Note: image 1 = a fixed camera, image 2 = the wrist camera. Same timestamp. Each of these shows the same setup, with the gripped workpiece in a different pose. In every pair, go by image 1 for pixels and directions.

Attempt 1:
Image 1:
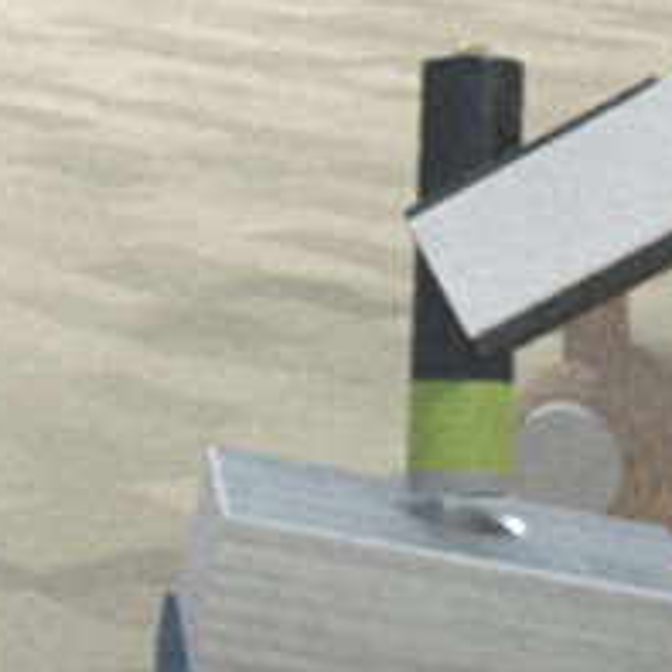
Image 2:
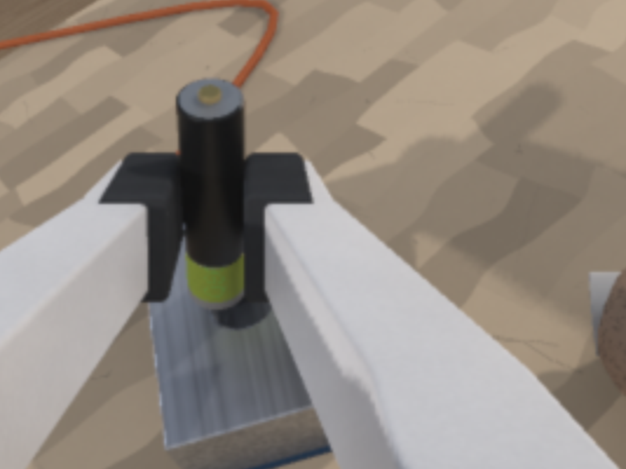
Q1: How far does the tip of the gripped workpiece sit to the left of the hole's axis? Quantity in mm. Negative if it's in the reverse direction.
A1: 0.8
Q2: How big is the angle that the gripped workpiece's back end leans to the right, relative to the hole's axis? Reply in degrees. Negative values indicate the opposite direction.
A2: -10
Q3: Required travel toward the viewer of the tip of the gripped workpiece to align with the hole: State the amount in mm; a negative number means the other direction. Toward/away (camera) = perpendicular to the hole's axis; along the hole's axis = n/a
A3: -3.7
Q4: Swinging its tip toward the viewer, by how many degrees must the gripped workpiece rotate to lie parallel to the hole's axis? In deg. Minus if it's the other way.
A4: -14
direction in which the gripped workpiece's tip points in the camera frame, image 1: [-0.04, 1.00, -0.02]

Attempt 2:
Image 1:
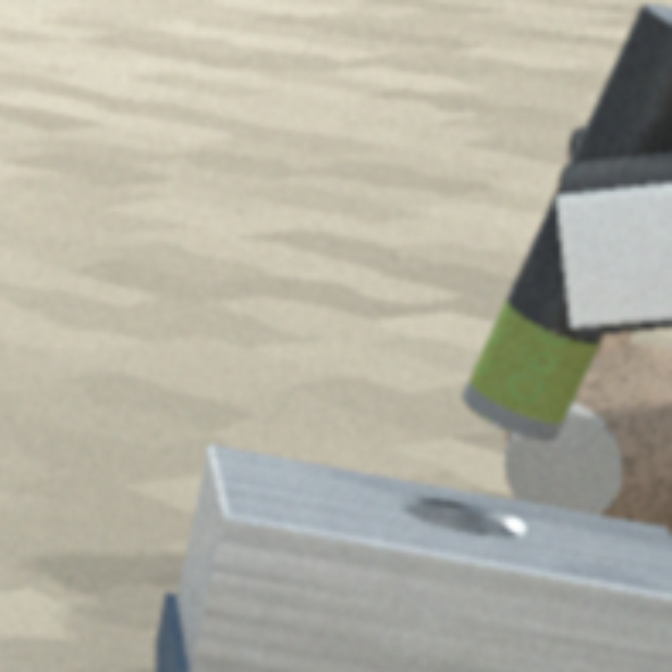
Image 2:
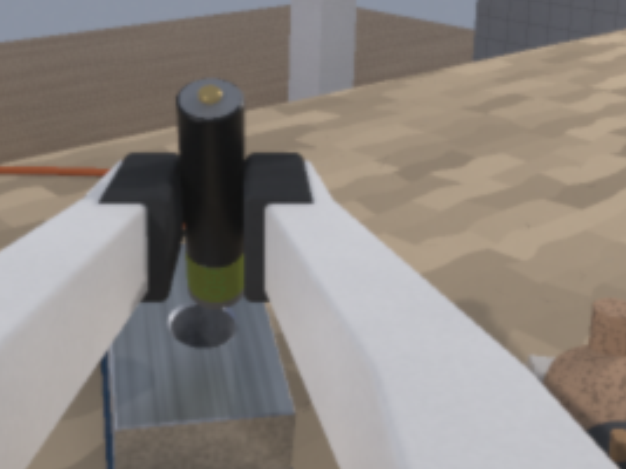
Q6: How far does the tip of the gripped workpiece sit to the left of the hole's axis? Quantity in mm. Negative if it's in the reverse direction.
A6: -2.5
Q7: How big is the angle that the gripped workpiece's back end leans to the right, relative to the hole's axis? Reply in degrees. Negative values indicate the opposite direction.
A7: 12
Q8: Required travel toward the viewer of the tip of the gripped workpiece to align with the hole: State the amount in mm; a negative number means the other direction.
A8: 2.1
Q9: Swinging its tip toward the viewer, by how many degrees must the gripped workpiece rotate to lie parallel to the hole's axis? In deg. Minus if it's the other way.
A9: 3
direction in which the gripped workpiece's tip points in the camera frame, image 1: [-0.35, 0.88, 0.33]

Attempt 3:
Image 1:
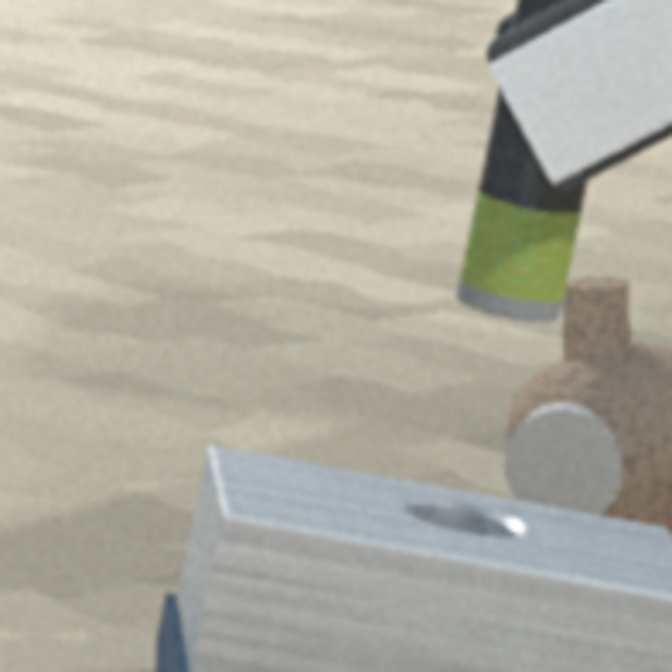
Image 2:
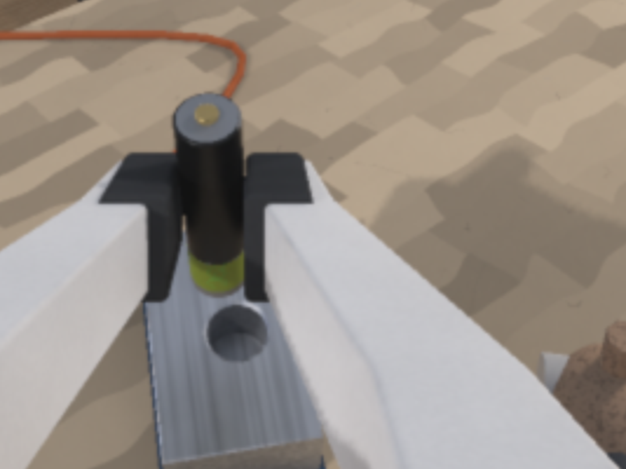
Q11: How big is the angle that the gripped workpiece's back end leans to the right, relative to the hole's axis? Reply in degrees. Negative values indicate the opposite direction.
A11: -1
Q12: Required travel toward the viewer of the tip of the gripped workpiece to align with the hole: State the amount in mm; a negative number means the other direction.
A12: -2.8
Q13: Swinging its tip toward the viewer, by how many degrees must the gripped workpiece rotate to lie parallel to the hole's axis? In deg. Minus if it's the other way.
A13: 1
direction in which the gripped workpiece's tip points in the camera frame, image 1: [-0.16, 0.95, 0.25]

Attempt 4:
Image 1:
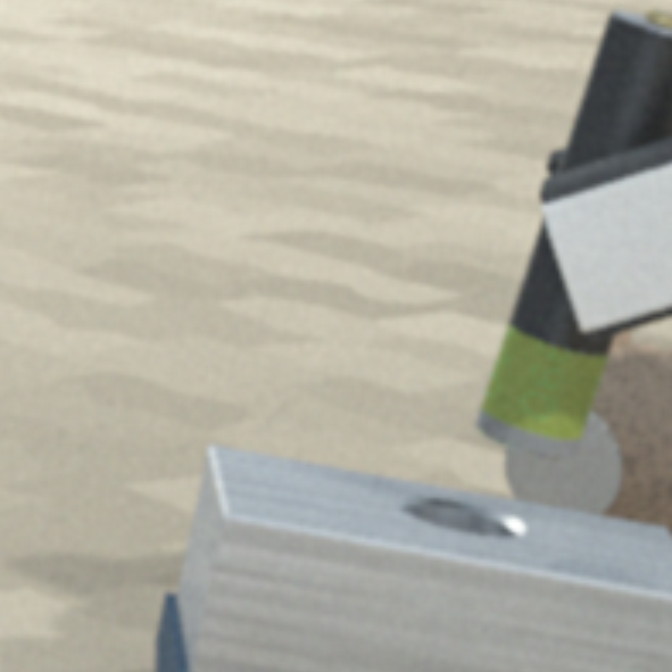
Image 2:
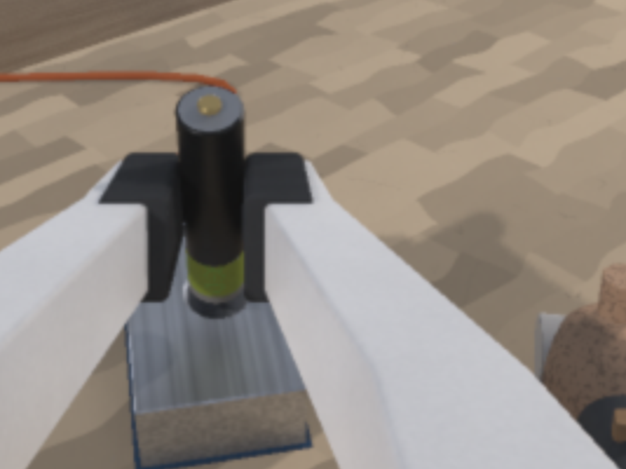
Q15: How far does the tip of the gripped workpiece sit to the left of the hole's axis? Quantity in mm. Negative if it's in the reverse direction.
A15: -4.6
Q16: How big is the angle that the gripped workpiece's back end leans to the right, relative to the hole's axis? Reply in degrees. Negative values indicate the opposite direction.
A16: 5
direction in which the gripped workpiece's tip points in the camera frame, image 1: [-0.26, 0.93, 0.25]

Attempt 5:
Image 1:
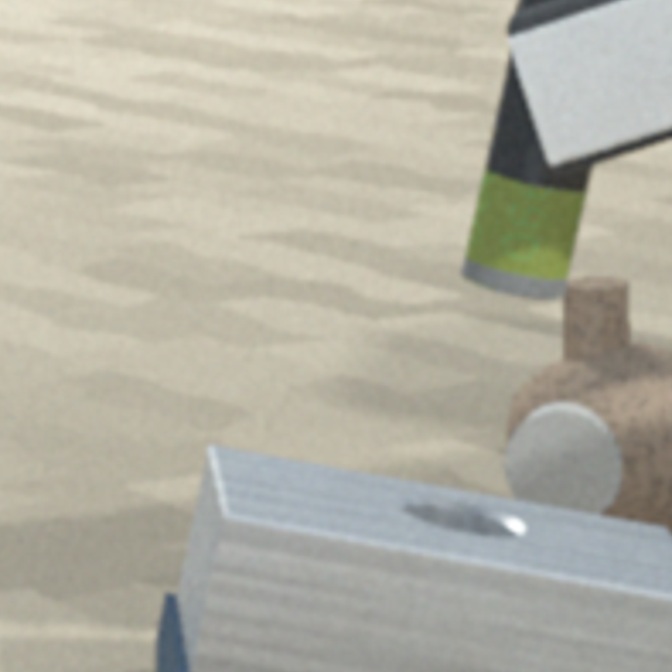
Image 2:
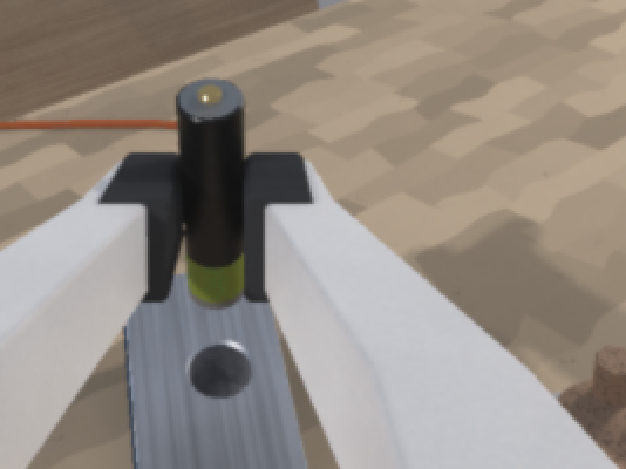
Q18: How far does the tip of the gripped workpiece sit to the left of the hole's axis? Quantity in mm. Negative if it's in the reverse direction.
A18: 0.0
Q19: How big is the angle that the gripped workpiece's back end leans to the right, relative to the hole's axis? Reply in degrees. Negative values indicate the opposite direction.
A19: 0
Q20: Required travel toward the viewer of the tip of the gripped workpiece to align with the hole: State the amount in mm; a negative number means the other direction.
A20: 0.0
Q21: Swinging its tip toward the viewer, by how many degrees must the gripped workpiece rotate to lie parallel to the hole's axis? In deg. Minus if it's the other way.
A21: 0
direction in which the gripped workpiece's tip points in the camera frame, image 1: [-0.17, 0.95, 0.24]
